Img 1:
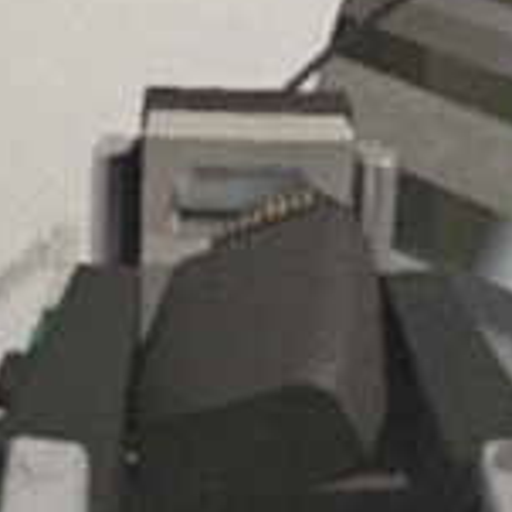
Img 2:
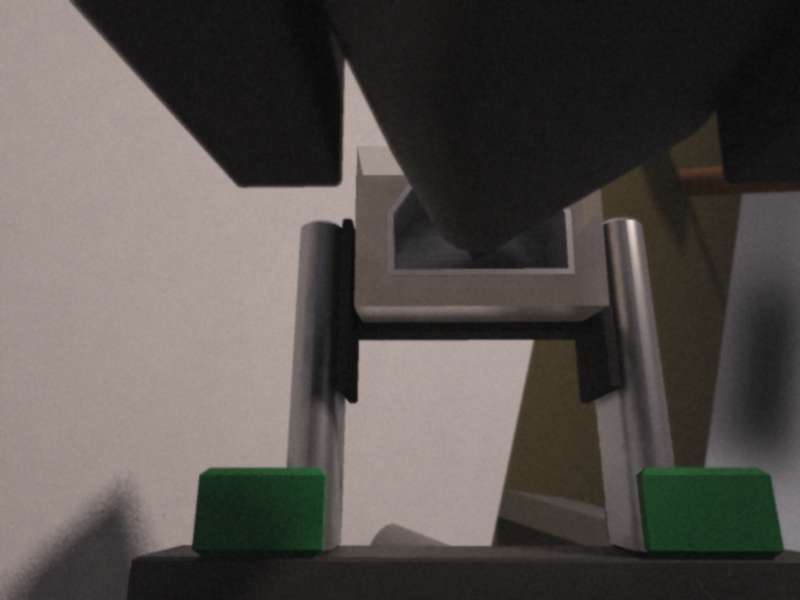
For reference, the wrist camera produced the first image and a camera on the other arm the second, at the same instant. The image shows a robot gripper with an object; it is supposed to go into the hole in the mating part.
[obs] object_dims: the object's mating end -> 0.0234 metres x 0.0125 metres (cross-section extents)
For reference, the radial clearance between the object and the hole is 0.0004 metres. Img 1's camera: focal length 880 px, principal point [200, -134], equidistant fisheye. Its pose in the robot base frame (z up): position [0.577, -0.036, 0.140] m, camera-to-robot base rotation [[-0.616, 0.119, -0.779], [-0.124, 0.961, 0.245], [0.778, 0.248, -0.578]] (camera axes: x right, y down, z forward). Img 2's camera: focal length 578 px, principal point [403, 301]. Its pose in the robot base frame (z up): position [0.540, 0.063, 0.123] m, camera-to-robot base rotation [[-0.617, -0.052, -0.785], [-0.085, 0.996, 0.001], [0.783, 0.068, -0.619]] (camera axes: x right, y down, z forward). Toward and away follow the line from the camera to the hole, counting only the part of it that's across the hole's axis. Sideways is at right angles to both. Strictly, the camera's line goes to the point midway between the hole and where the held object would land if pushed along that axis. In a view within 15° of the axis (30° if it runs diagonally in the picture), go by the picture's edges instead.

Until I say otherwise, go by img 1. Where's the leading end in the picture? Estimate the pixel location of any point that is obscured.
[283, 240]
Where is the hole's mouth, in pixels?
[246, 204]
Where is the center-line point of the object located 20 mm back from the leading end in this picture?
[270, 315]
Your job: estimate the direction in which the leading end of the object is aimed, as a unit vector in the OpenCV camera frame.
[0.16, -0.11, 0.98]
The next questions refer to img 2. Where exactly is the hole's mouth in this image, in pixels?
[478, 223]
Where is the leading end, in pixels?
[535, 163]
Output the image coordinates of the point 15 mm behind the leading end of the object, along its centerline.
[545, 101]
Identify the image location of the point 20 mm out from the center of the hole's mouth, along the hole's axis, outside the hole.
[499, 160]
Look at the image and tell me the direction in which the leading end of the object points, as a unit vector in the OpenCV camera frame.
[0.17, 0.13, 0.98]
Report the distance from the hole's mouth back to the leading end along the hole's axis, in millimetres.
16.0
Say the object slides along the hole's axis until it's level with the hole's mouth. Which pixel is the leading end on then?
[512, 213]
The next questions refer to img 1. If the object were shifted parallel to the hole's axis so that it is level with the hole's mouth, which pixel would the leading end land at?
[276, 197]
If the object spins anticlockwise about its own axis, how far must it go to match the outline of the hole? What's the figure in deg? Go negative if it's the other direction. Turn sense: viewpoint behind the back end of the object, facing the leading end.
-29
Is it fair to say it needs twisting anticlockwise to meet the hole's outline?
No
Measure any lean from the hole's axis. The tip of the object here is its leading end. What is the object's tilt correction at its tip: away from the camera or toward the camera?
The tip needs 2° away from the camera.
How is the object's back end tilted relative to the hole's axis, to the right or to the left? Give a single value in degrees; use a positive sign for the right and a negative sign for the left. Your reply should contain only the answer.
-9
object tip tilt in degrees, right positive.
9
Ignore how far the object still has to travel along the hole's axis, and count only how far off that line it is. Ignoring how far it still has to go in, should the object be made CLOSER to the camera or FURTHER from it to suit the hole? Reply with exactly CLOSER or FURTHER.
FURTHER
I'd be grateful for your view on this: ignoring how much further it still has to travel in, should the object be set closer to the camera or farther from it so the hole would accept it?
farther
